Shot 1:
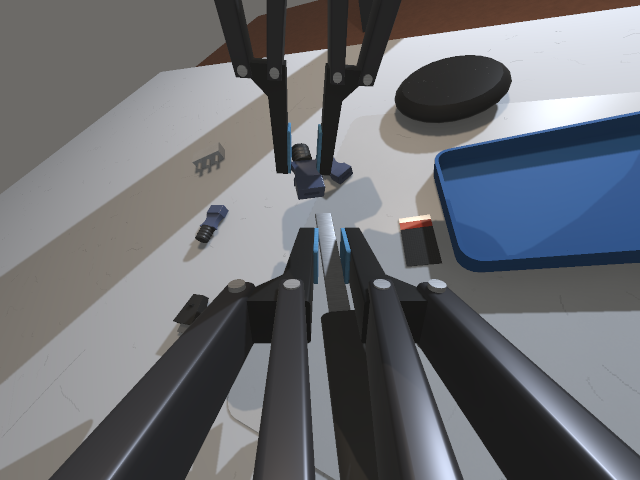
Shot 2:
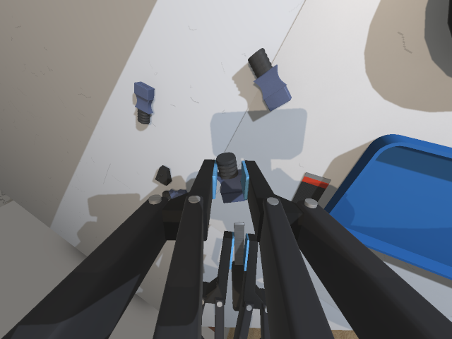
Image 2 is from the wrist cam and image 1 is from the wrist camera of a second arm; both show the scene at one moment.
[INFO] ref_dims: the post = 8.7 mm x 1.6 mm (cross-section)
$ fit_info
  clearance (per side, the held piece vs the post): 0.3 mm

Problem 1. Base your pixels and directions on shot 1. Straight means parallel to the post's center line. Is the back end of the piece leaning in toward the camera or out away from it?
toward
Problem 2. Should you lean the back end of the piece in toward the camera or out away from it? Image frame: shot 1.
away
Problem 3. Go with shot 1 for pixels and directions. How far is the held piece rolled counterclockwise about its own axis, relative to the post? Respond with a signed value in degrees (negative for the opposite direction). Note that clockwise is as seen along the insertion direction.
-1
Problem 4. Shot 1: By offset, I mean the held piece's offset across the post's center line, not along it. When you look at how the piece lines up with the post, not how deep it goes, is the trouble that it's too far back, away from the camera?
Yes
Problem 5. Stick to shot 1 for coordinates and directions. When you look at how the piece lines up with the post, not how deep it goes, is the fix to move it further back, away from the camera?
No
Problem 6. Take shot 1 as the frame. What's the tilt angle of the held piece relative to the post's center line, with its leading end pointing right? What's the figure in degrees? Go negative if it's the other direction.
6
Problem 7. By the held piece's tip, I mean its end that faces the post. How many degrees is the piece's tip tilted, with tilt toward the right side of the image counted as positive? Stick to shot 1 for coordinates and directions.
6°
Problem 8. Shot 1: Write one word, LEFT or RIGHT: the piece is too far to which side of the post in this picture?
LEFT
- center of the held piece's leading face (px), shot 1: (311, 193)
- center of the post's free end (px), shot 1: (322, 213)
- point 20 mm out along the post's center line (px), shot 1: (318, 189)
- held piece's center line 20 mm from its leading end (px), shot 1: (305, 169)
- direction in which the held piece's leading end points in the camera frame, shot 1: [0.23, 0.85, -0.47]
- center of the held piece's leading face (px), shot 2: (234, 197)
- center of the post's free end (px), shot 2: (239, 223)
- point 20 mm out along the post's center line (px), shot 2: (239, 204)
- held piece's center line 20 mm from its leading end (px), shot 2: (230, 178)
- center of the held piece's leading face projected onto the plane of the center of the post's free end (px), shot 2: (234, 218)
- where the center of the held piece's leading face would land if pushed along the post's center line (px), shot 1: (315, 220)
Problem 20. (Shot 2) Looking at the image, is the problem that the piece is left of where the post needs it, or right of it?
It's left of it.
